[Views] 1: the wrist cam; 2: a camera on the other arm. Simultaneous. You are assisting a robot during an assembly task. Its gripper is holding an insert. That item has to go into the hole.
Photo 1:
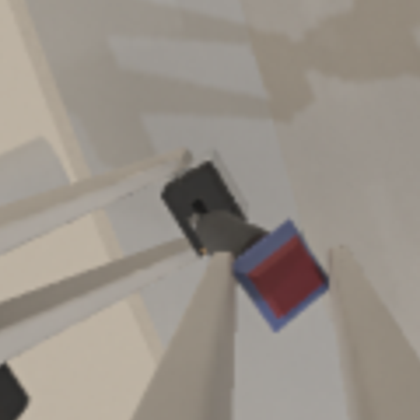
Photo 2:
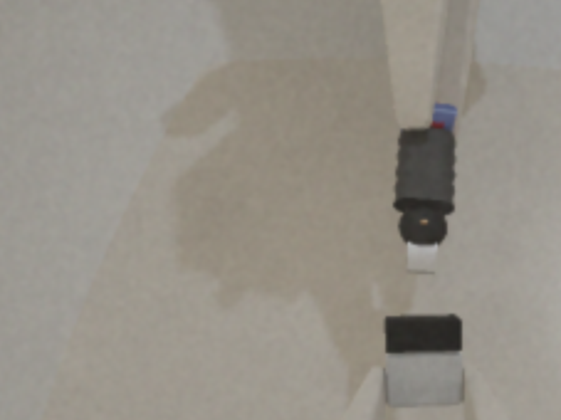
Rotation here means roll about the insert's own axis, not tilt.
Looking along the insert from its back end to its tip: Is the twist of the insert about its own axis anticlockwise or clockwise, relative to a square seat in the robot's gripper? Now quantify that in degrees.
30° anticlockwise
